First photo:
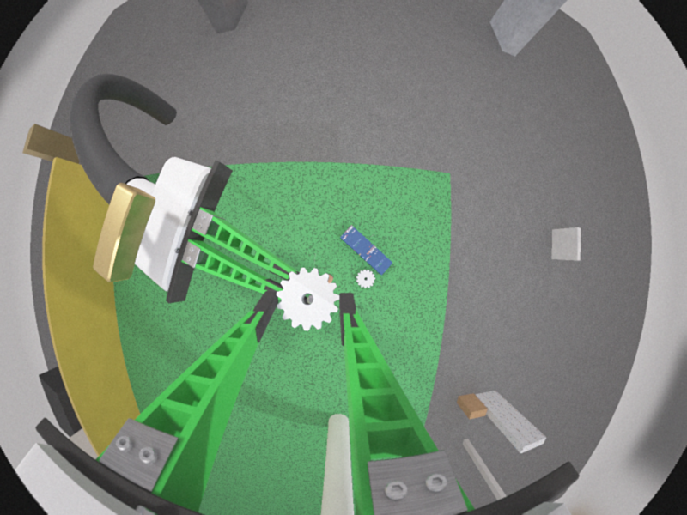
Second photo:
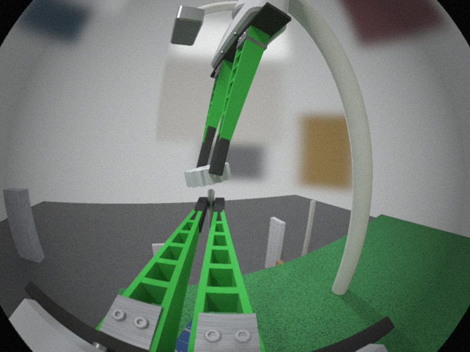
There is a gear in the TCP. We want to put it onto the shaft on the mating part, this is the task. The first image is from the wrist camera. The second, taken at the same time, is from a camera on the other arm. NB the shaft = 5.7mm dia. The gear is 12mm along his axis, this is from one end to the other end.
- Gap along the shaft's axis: 7 mm
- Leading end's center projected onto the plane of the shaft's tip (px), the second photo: (209, 189)
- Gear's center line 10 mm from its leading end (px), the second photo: (206, 169)
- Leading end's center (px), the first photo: (309, 299)
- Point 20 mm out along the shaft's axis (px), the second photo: (211, 165)
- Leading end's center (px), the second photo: (209, 181)
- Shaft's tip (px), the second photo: (211, 189)
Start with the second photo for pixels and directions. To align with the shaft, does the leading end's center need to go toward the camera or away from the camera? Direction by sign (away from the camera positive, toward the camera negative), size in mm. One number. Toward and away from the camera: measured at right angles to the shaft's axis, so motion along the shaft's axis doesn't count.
1
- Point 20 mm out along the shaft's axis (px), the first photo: (305, 306)
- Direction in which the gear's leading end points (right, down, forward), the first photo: [-0.05, 0.19, 0.98]
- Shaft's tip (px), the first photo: (311, 300)
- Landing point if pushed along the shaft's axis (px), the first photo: (311, 297)
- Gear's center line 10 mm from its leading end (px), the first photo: (307, 299)
